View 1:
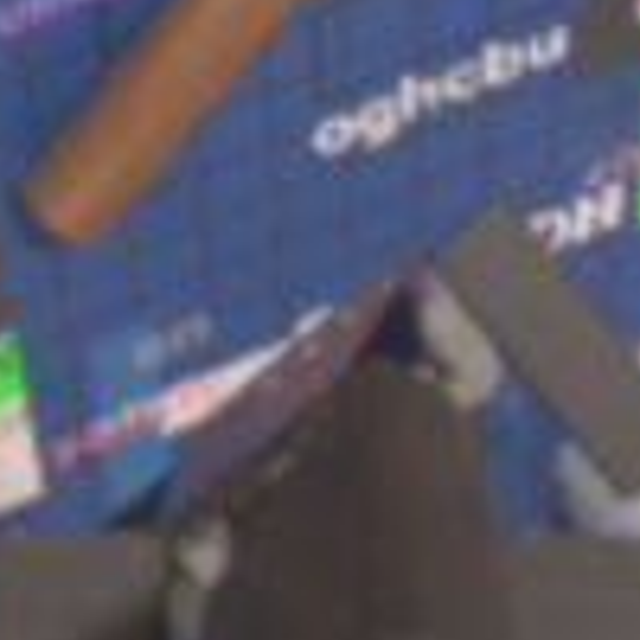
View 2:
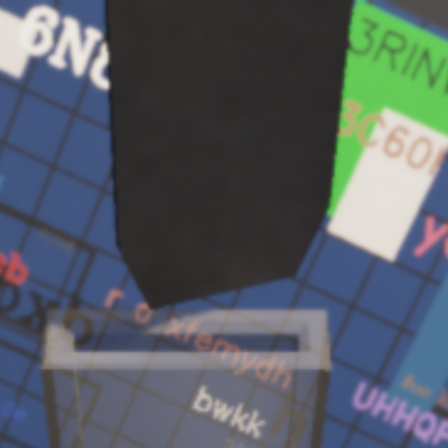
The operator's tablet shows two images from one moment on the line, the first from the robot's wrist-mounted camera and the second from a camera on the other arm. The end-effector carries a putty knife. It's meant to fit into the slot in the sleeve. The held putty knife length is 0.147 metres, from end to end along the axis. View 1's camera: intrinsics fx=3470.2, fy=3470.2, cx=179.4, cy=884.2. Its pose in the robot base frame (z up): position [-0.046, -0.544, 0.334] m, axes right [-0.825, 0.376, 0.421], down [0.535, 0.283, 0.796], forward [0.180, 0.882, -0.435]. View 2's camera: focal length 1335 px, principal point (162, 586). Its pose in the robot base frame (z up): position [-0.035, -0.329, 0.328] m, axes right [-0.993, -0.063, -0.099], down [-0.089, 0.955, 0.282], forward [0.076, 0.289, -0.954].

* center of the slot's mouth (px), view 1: (328, 455)
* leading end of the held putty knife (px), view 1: (334, 394)
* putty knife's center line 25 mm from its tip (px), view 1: (335, 439)
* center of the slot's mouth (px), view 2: (185, 336)
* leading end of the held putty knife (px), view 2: (222, 291)
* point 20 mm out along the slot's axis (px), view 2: (186, 162)
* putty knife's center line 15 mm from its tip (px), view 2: (226, 161)
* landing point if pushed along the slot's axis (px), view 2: (221, 311)
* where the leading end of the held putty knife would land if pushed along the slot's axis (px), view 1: (334, 390)
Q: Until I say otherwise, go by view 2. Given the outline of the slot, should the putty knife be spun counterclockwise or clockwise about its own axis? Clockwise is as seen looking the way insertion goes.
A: clockwise
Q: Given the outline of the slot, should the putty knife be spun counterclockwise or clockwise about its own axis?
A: clockwise
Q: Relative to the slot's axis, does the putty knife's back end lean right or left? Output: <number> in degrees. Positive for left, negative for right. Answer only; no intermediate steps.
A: 0
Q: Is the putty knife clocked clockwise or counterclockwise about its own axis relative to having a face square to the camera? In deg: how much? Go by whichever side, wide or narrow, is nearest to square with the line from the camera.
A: 21° counterclockwise
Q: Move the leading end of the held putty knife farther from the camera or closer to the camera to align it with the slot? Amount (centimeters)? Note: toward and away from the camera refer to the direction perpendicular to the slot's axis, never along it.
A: 0.36 cm closer
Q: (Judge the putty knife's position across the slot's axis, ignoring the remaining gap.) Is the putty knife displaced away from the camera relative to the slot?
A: Yes
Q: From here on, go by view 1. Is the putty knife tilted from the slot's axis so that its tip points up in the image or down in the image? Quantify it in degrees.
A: 0°
